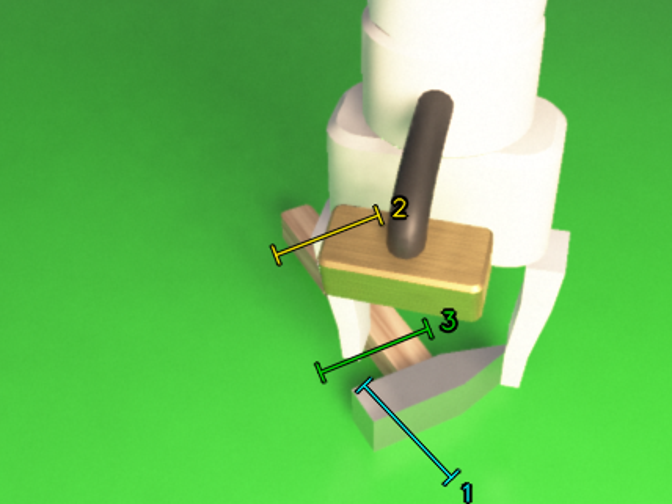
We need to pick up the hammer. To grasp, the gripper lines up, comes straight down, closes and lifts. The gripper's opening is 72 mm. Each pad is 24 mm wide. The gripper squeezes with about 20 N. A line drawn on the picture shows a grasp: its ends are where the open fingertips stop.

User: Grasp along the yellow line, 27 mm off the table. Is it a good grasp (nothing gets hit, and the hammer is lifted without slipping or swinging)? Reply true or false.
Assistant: false
